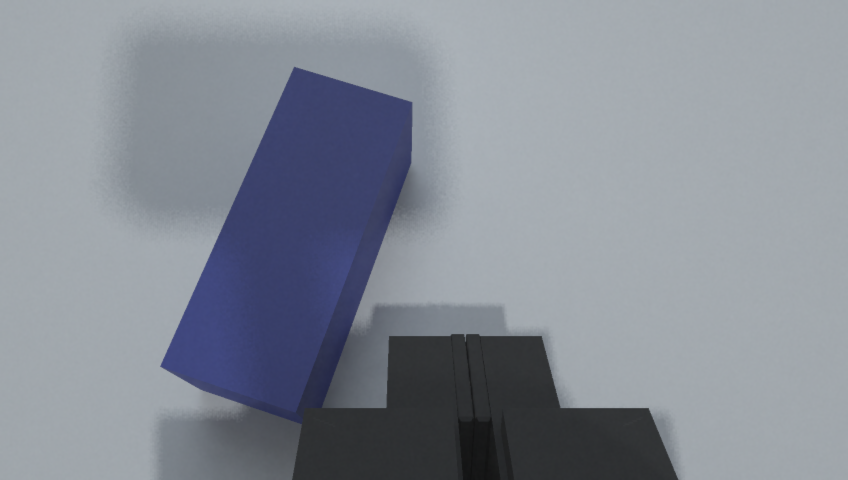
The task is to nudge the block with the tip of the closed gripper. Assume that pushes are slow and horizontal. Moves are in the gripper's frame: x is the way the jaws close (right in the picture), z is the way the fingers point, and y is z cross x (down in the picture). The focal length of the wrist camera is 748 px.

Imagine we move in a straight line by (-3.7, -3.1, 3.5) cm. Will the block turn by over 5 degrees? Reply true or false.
true

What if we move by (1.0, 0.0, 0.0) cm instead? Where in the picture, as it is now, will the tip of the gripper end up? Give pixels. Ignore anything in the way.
(518, 377)

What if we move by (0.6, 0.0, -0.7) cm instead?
(502, 403)

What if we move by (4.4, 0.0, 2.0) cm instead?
(680, 313)
